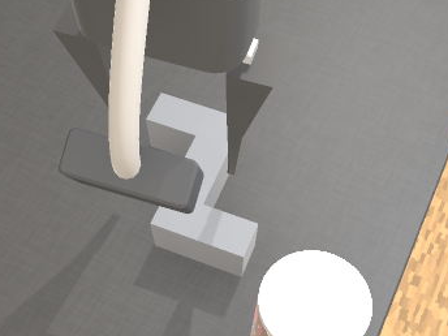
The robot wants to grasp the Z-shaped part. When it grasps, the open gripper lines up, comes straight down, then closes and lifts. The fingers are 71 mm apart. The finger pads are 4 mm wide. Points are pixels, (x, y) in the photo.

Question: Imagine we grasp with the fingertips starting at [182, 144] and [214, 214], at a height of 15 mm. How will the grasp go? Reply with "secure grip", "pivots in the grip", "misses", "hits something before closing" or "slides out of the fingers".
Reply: hits something before closing
